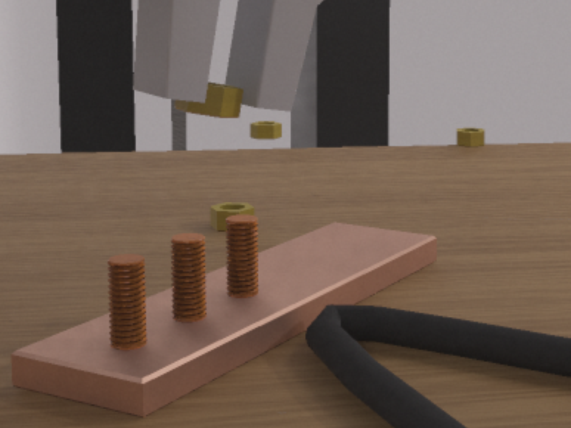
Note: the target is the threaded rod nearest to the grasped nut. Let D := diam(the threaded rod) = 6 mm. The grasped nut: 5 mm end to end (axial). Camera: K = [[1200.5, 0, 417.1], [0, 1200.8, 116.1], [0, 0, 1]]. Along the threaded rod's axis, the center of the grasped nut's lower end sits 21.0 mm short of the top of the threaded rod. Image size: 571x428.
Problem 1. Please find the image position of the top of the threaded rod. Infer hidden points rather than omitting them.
[188, 236]
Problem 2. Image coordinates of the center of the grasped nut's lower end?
[206, 113]
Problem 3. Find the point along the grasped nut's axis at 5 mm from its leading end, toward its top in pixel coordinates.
[211, 84]
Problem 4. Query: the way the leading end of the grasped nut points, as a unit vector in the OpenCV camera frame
[-0.16, 0.99, 0.06]
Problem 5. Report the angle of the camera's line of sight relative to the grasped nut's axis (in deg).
85°
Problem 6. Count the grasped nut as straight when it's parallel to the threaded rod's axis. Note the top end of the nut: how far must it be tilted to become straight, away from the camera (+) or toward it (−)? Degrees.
-4°
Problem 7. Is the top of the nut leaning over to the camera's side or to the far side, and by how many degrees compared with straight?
To the far side, 4 degrees.
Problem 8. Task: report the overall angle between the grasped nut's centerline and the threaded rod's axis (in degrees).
10°
